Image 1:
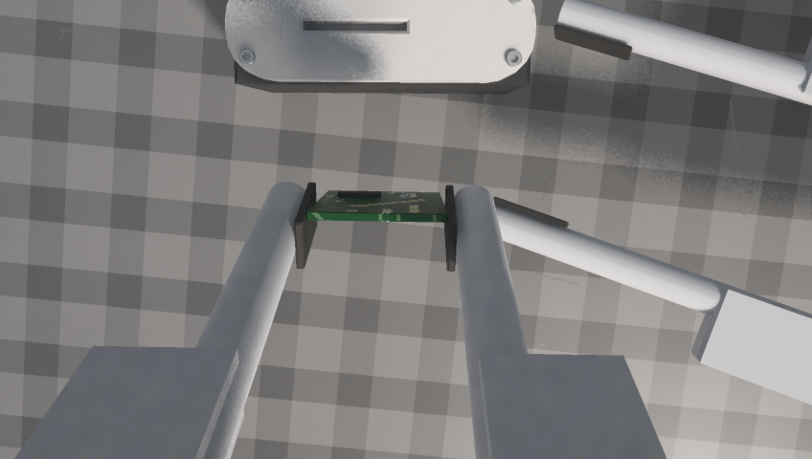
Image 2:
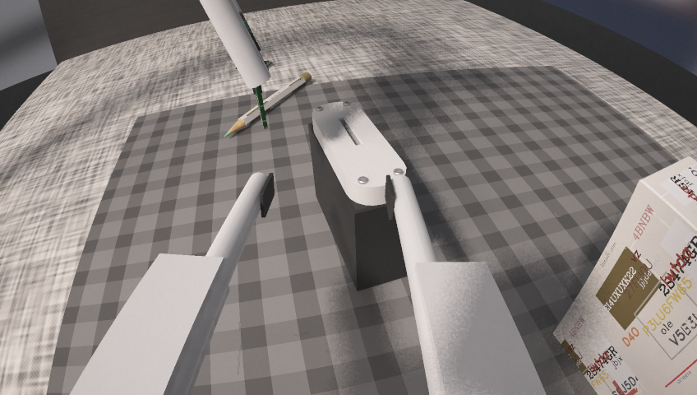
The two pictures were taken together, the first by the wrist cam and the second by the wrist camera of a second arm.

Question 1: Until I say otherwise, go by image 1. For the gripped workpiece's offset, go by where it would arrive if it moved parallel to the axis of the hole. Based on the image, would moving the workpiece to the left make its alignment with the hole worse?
No

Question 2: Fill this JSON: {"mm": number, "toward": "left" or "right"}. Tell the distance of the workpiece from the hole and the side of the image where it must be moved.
{"mm": 8, "toward": "left"}

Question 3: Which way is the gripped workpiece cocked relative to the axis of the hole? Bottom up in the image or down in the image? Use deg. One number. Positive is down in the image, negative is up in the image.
-1

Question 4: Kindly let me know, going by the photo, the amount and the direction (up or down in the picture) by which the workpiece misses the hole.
Down, 41 mm

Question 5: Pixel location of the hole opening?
(354, 25)

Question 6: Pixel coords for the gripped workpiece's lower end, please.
(384, 194)

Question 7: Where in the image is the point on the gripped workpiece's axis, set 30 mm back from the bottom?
(379, 211)

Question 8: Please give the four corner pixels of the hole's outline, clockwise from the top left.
(302, 20), (407, 21), (407, 30), (302, 30)

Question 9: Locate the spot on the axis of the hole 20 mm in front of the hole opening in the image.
(348, 13)

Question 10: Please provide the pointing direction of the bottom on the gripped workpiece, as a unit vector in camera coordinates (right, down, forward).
[-0.01, -0.15, 0.99]

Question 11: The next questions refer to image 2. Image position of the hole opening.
(349, 130)

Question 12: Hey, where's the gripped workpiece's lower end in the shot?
(262, 115)

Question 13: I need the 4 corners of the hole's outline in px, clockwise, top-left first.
(339, 118), (343, 118), (361, 143), (356, 144)

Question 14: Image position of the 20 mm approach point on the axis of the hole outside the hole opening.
(348, 93)

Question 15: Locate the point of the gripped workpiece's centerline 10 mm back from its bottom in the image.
(258, 93)

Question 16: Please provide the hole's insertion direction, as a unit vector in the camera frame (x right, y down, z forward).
[0.04, 0.76, 0.64]

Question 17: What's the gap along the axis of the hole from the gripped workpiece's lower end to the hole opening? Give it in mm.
21 mm

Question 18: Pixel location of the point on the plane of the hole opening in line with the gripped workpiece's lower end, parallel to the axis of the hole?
(269, 157)

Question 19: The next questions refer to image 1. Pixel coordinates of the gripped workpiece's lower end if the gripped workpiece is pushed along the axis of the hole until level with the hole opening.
(387, 187)

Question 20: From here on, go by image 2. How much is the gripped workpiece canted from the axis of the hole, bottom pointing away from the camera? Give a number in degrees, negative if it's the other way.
0
